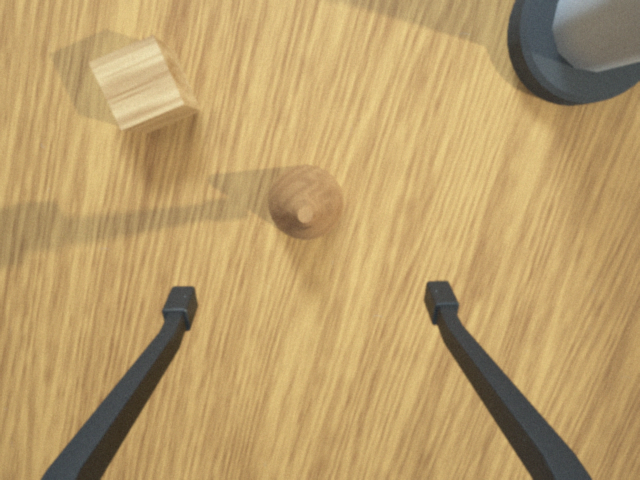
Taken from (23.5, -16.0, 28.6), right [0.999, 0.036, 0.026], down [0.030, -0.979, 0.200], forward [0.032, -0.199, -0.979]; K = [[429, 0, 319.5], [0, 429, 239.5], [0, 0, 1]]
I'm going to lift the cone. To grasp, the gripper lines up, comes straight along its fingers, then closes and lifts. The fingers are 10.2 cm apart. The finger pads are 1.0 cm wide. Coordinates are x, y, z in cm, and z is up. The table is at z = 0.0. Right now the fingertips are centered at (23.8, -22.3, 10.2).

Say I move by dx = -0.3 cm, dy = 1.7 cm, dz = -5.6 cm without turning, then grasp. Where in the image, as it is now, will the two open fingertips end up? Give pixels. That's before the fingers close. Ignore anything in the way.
(217, 235) and (396, 232)

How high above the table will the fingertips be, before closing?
4.6 cm

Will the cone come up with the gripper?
No
